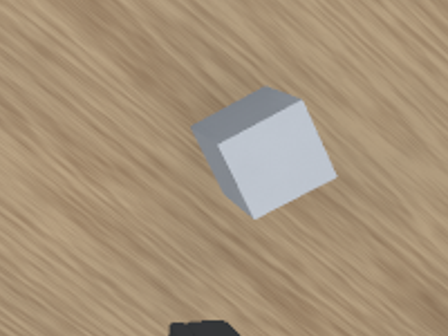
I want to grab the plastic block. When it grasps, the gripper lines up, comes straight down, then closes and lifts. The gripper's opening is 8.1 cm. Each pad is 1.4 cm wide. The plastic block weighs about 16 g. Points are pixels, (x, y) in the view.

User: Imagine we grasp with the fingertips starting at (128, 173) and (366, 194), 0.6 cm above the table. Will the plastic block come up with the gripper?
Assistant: No
